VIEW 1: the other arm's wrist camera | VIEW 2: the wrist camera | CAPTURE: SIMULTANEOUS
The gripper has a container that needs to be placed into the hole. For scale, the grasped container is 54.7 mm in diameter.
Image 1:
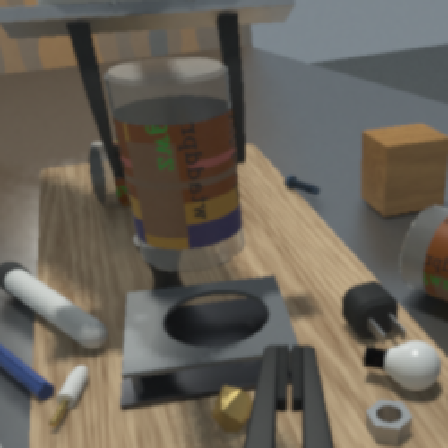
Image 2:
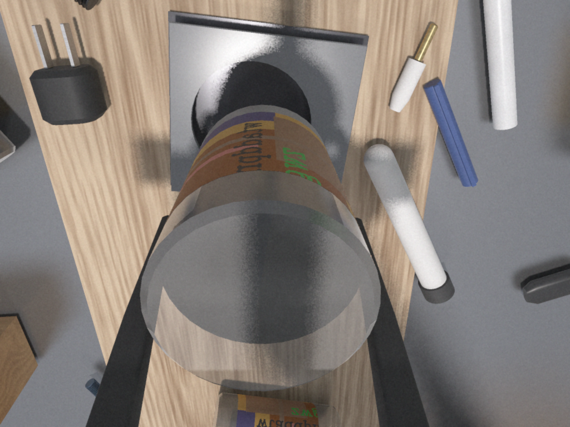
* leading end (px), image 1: (193, 249)
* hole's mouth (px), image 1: (216, 316)
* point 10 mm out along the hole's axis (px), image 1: (214, 301)
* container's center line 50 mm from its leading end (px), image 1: (179, 157)
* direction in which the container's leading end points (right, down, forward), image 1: [0.02, 0.82, 0.57]
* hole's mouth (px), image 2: (251, 124)
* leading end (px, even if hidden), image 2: (263, 169)
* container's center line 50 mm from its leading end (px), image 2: (263, 226)
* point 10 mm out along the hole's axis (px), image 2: (250, 130)
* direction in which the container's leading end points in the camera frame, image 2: [-0.04, -0.46, 0.89]
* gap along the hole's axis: 38.7 mm
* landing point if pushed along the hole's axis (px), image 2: (264, 141)
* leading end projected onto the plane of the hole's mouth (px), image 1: (202, 310)

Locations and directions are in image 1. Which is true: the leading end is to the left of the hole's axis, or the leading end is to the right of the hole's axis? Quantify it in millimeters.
left, 7.1 mm

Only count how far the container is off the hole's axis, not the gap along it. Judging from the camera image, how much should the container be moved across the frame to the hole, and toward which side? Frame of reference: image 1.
7.1 mm toward the right

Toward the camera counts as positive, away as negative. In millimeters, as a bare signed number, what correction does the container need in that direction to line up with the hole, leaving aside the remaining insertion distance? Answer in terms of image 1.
8.1

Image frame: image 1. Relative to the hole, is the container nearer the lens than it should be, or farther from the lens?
Farther

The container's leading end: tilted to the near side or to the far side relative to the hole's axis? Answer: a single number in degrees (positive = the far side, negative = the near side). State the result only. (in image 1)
0

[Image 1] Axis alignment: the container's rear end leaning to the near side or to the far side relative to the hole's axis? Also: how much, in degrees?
0°
